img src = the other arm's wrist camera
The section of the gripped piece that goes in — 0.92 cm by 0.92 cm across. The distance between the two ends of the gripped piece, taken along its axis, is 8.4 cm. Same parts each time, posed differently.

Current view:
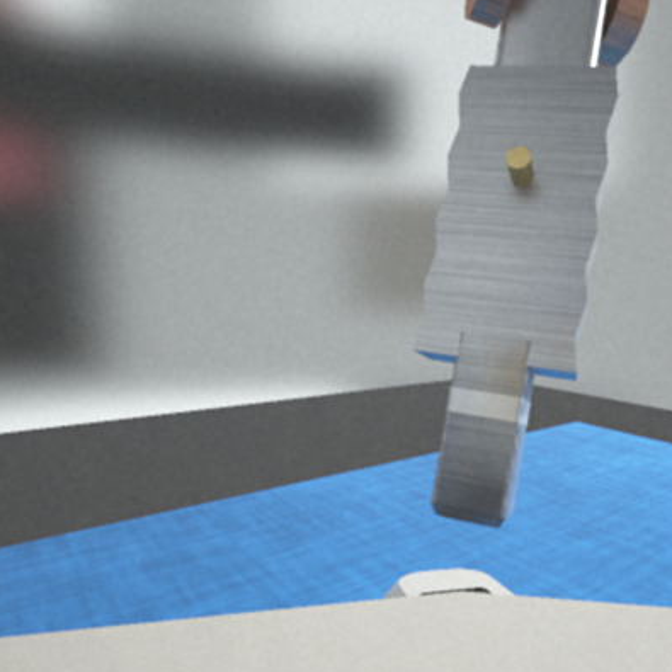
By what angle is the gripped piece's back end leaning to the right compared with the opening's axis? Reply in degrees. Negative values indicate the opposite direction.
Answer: +11
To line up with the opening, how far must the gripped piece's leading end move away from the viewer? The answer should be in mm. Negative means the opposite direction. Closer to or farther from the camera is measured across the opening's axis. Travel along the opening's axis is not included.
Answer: +4.9
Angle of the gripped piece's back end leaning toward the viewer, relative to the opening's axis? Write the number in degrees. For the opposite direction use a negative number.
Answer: -2
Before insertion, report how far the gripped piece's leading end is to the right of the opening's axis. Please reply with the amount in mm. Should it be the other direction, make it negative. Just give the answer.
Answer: +1.5
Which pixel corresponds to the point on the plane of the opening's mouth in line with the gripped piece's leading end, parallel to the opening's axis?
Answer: (473, 613)
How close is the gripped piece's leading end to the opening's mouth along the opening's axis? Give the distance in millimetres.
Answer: 11.5 mm

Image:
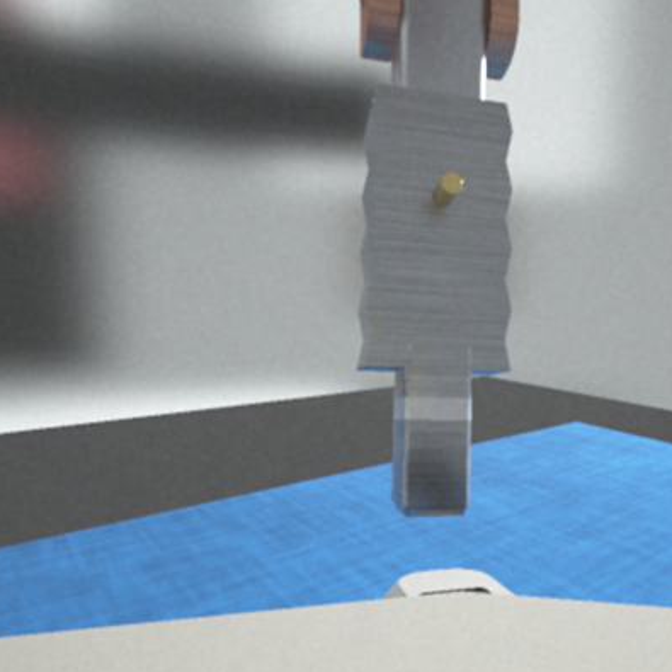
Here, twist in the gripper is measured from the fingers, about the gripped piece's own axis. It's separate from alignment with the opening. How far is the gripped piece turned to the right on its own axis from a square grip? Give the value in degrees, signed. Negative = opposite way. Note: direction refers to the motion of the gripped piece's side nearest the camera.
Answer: 0
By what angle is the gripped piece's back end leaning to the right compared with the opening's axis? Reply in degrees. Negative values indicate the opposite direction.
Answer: +2
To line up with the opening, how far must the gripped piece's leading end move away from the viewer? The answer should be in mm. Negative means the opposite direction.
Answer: -2.1
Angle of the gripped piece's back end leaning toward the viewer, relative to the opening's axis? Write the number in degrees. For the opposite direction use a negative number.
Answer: -1
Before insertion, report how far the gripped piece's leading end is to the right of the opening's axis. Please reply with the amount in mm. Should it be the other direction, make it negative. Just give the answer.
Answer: -4.2
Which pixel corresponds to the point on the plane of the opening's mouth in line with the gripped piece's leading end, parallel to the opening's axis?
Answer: (430, 595)
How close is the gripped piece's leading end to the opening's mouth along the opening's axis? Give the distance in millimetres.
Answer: 11.1 mm
